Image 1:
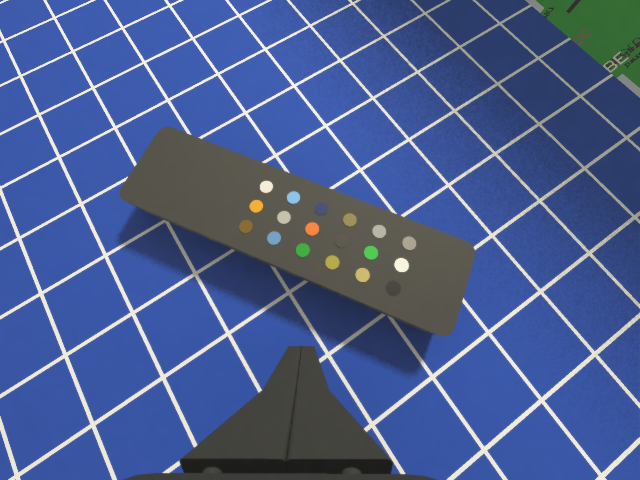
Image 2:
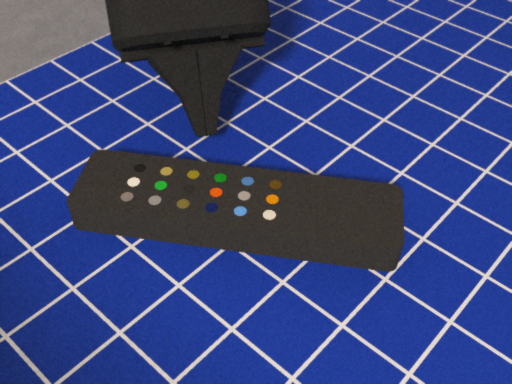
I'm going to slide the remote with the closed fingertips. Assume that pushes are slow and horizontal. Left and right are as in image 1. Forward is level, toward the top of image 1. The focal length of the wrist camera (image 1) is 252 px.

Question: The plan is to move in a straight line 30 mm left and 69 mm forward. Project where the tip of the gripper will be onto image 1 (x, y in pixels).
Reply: [248, 217]

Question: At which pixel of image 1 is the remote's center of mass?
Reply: [293, 225]

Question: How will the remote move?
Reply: It slides, and turns clockwise by about 15° (seen from above).
